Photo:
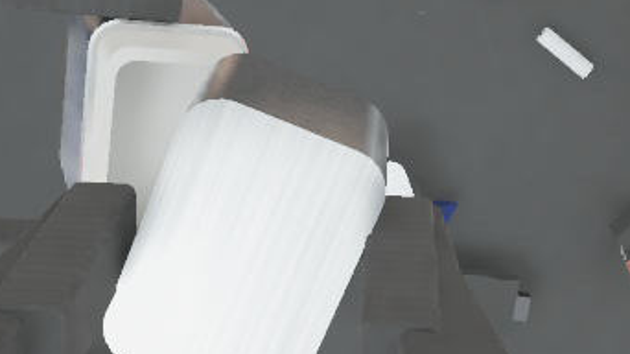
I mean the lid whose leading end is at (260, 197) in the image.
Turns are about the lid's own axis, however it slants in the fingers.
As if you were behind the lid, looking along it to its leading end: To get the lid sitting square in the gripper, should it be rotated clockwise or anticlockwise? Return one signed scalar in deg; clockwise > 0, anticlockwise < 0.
-20.5
